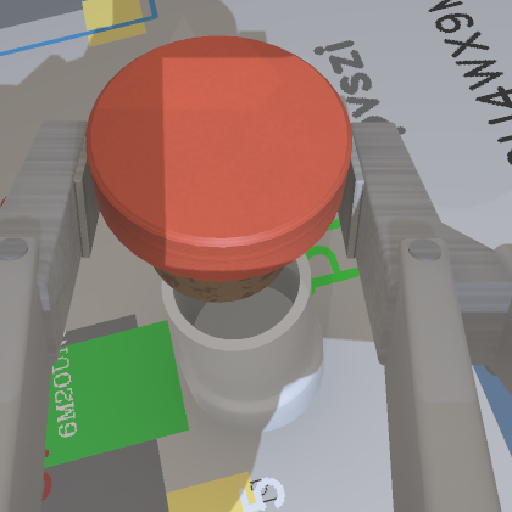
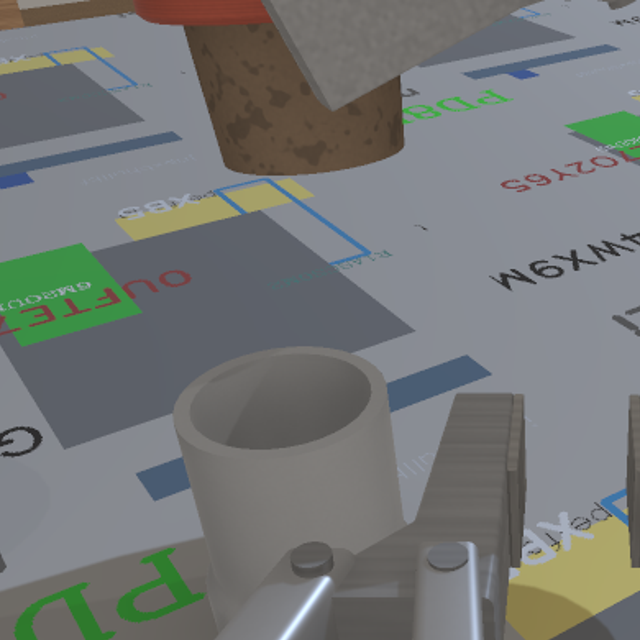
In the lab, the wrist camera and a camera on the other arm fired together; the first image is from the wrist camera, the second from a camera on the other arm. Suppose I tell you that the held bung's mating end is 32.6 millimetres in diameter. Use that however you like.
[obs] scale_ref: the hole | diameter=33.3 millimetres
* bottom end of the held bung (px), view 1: [218, 236]
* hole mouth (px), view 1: [235, 279]
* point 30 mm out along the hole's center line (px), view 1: [222, 220]
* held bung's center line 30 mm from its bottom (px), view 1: [219, 150]
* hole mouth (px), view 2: [281, 398]
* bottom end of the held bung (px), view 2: [315, 152]
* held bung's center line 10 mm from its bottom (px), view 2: [304, 91]
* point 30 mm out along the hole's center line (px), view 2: [253, 251]
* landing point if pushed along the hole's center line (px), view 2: [349, 380]
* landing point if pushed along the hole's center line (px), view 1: [240, 326]

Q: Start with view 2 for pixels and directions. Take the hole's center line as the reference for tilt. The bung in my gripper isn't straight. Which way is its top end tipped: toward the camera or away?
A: Away from the camera.

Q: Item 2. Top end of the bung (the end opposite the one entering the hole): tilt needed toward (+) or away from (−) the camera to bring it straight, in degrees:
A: 7°

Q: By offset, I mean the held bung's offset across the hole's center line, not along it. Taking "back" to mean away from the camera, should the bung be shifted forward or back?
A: forward

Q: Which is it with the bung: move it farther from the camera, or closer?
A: Move it closer to the camera, 3 mm.

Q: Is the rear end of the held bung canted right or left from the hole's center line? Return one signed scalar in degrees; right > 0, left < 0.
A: -1

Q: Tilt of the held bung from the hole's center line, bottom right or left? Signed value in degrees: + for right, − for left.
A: 1

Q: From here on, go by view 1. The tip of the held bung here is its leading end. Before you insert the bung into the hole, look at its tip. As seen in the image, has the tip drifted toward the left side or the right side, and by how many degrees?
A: The left side, 7 degrees
